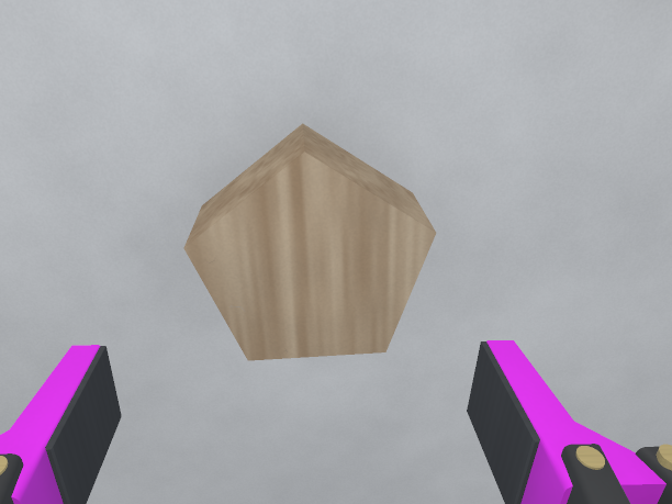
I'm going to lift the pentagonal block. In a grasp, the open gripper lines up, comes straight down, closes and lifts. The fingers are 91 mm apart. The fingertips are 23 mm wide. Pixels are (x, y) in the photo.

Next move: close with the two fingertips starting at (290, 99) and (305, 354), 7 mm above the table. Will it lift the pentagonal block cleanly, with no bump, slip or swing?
Yes
